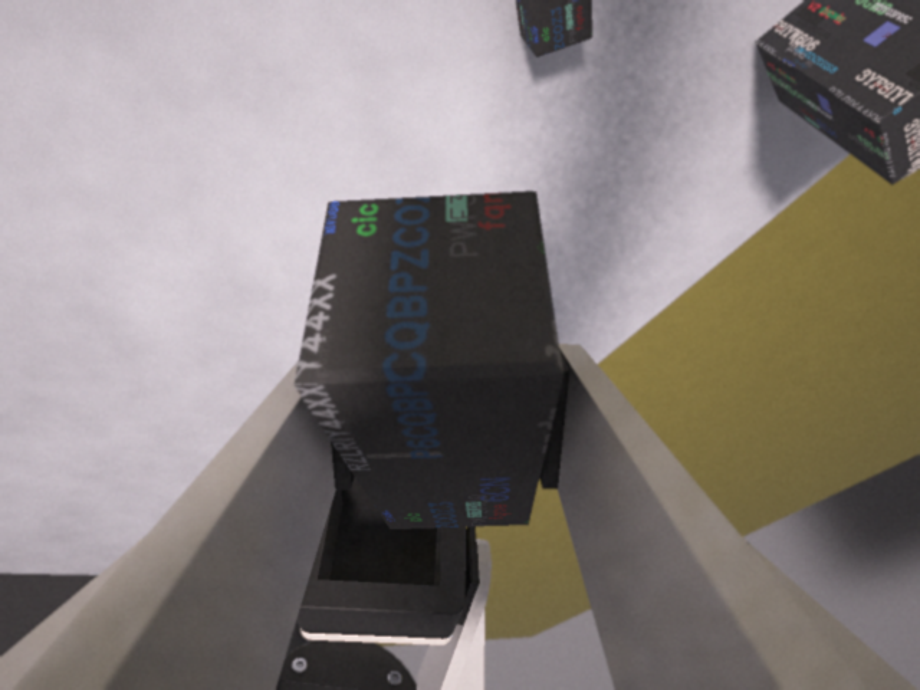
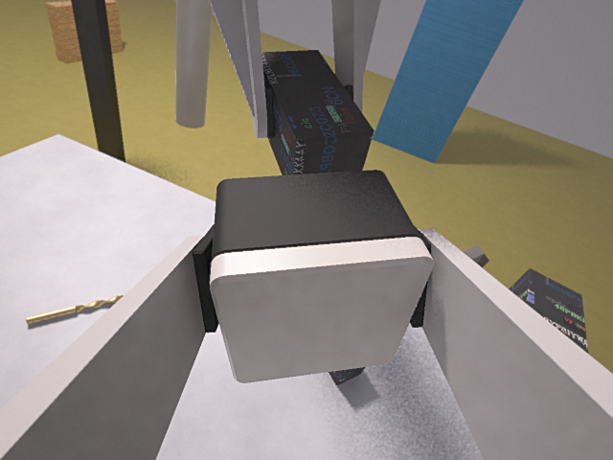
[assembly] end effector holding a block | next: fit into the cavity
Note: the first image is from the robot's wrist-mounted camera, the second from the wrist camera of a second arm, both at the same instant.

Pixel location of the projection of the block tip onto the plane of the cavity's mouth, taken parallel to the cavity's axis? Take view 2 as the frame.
(354, 232)
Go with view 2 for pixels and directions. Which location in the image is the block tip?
(331, 168)
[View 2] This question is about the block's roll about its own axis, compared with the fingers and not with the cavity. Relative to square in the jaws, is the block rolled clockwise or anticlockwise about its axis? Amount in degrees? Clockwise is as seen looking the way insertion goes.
anticlockwise, 0.5°
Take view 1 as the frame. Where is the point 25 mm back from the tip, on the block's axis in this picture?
(450, 409)
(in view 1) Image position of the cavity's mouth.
(385, 523)
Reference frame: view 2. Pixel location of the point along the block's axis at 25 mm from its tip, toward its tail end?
(309, 126)
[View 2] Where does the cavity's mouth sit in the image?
(302, 236)
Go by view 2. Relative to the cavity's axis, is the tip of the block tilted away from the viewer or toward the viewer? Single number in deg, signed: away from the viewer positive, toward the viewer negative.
+11.5
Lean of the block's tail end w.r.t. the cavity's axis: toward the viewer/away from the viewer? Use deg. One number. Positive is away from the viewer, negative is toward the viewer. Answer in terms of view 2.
-11.5
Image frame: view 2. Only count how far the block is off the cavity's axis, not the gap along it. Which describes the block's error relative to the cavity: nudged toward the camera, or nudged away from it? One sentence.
It's nudged away from the camera.
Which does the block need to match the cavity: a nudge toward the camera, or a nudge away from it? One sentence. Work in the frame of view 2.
It needs a nudge toward the camera.
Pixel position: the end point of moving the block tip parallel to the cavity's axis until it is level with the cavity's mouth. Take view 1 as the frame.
(444, 525)
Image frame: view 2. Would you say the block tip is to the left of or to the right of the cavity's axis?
right
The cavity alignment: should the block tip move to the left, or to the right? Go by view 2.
left
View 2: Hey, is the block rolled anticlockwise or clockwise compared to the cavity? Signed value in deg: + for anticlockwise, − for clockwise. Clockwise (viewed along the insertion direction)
+1.9
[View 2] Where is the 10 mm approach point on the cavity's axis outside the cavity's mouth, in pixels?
(297, 212)
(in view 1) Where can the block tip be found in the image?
(458, 462)
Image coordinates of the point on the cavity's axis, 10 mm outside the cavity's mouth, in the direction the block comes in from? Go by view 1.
(386, 506)
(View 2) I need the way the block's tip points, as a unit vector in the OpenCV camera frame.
[0.30, 0.76, -0.57]
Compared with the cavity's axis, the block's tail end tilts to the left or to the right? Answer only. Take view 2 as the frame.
left
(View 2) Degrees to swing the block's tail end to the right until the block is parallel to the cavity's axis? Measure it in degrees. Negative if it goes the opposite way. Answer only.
+6.6
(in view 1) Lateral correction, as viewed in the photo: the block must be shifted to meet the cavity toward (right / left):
Left
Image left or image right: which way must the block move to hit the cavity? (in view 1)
Image left
